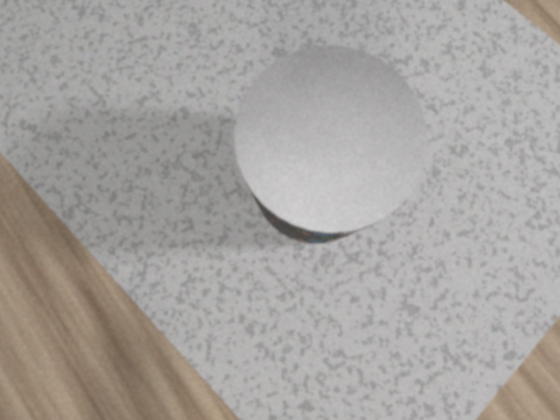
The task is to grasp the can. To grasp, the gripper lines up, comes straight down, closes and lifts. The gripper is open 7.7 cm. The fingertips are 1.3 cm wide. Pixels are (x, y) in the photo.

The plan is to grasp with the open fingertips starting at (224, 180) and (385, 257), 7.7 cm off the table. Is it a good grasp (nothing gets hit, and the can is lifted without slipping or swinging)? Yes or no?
No
